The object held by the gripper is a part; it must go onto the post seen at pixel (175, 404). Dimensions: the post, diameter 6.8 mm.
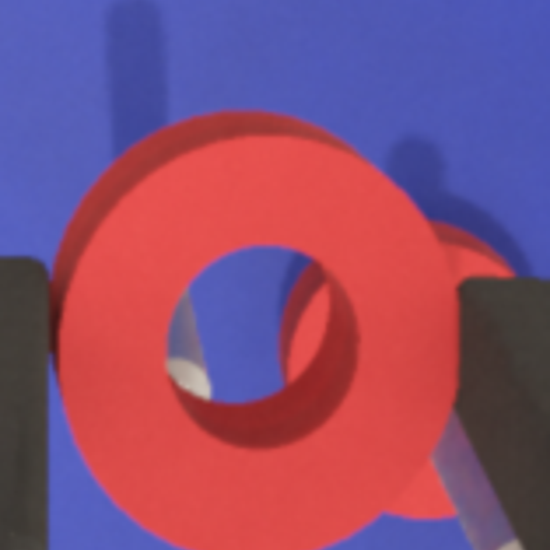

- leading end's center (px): (238, 306)
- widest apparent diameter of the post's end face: 42 px
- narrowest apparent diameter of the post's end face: 41 px
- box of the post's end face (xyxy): [154, 383, 196, 425]
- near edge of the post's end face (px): (170, 383)
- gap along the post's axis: 14 mm
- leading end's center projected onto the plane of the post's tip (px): (217, 237)
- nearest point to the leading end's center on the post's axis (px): (190, 493)
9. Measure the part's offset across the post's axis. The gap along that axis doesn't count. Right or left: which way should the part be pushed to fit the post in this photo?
It should be pushed to the left.
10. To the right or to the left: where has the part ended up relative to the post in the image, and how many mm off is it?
To the right, 7 mm
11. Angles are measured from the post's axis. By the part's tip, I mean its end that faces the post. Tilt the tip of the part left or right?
Right
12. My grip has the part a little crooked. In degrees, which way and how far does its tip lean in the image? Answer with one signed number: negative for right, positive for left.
8°
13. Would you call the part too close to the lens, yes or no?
Yes
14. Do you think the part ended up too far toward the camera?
Yes
